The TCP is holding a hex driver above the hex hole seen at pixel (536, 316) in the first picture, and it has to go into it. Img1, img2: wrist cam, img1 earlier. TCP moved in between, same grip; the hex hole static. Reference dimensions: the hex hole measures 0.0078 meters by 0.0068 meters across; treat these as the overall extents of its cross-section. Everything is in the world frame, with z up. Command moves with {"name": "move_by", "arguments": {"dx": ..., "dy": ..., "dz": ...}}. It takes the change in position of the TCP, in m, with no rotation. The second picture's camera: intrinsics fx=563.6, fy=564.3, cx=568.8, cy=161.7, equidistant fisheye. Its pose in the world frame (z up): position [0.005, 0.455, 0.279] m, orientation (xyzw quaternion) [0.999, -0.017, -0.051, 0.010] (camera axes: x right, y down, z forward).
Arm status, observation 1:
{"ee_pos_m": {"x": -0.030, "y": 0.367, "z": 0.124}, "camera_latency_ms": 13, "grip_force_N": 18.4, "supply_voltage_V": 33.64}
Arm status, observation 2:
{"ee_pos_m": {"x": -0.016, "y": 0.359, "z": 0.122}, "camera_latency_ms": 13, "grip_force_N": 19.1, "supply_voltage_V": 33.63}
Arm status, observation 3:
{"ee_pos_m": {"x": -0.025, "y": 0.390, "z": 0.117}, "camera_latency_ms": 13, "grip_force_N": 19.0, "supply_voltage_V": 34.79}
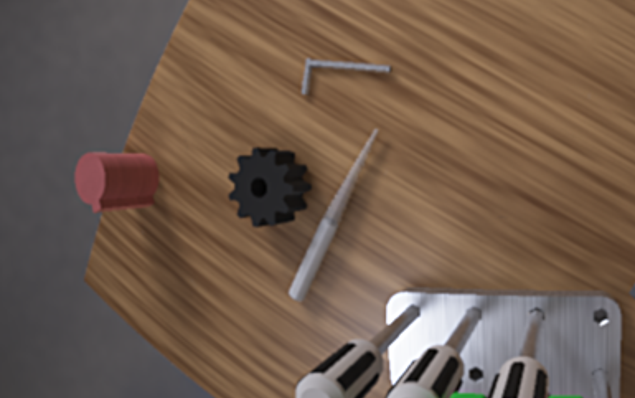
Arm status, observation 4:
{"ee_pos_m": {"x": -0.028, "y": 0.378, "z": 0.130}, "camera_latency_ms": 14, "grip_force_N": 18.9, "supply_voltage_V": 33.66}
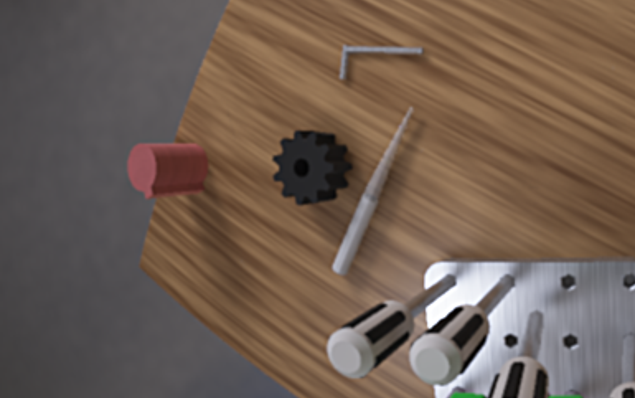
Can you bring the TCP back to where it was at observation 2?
{"name": "move_by", "arguments": {"dx": 0.012, "dy": -0.019, "dz": -0.008}}
